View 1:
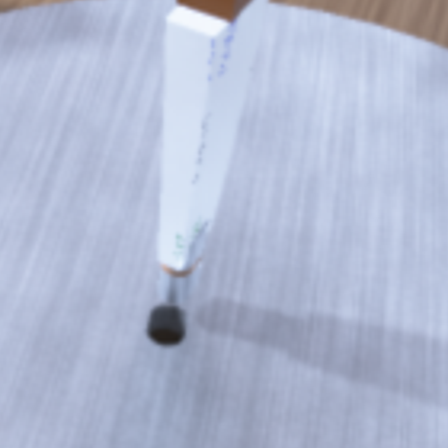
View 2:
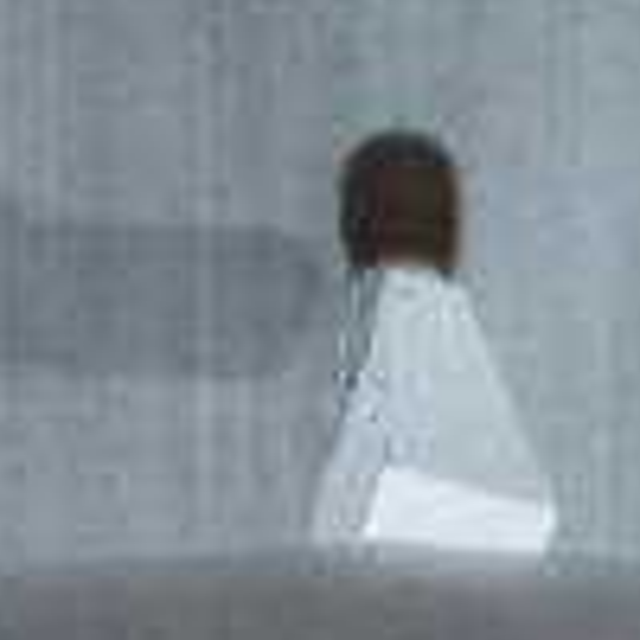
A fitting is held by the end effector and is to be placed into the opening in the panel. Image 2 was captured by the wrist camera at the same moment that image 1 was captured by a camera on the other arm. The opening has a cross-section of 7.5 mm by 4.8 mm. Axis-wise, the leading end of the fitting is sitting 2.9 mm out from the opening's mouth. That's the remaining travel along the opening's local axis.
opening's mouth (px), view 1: (167, 325)
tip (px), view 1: (177, 287)
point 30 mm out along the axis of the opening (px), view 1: (199, 125)
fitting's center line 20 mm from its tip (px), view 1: (199, 157)
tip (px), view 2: (391, 333)
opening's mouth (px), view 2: (398, 220)
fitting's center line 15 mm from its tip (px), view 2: (390, 457)
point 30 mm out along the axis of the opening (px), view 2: (399, 467)
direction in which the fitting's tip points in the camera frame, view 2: [0.07, -0.28, 0.96]
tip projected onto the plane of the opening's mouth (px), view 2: (391, 311)
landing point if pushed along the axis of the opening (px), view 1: (174, 304)

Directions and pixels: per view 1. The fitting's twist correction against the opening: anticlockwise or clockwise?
The twist correction is anticlockwise.

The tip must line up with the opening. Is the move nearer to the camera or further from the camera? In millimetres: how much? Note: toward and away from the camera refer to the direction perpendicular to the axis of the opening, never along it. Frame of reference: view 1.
3.8 mm nearer

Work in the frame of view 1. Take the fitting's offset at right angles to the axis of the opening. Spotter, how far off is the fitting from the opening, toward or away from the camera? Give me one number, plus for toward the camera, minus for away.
-3.8 mm

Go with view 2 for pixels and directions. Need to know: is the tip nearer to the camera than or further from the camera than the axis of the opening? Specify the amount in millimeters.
3.8 mm further

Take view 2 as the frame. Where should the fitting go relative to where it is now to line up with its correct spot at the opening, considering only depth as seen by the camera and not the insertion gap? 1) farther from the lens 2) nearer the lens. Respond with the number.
2
